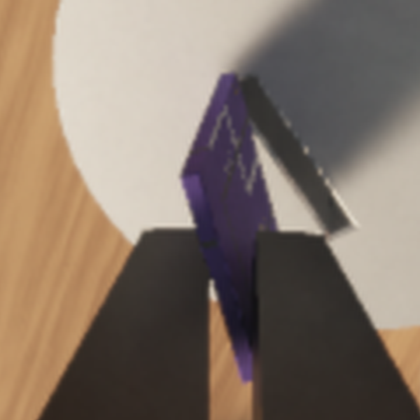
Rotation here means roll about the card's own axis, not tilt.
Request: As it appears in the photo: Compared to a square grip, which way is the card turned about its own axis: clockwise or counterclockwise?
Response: Counterclockwise
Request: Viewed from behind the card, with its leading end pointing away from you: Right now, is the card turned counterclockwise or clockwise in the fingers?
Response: Counterclockwise
